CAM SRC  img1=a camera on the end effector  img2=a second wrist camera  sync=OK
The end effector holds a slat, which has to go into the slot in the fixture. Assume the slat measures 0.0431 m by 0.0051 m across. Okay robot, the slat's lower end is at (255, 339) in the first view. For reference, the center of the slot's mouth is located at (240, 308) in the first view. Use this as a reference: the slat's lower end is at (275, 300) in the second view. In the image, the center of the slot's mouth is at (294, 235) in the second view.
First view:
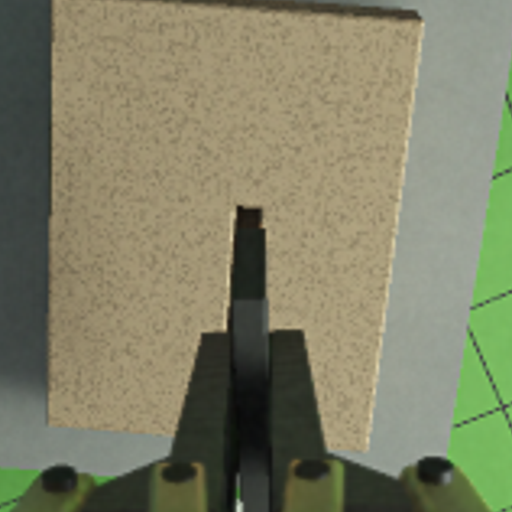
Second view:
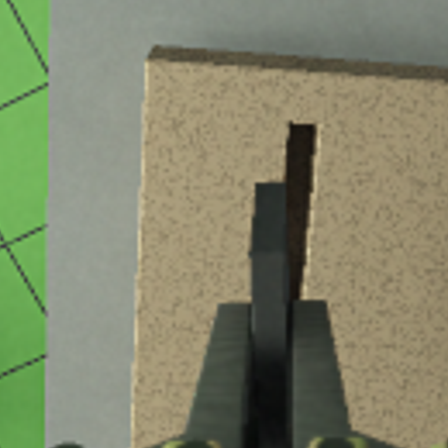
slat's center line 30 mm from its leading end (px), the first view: (253, 410)
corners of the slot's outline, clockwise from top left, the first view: (235, 206), (261, 208), (245, 403), (220, 401)
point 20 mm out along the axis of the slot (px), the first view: (237, 346)
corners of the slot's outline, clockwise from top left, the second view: (290, 123), (319, 125), (299, 339), (272, 337)
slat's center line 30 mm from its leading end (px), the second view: (272, 373)
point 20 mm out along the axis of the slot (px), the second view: (296, 270)
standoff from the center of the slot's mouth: 25 mm
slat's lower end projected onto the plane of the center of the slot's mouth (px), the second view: (275, 253)
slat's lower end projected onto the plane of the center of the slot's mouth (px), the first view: (258, 291)
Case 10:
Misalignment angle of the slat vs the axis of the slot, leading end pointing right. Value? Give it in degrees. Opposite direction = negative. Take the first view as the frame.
-0.4
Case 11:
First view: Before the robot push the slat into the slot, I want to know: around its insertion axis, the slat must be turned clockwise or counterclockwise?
Clockwise
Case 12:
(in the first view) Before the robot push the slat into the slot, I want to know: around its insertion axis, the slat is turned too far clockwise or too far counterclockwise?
Too far counterclockwise
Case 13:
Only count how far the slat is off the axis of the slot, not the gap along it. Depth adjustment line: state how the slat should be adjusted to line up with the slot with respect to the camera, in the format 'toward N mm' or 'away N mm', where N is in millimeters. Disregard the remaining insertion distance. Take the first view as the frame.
away 4 mm
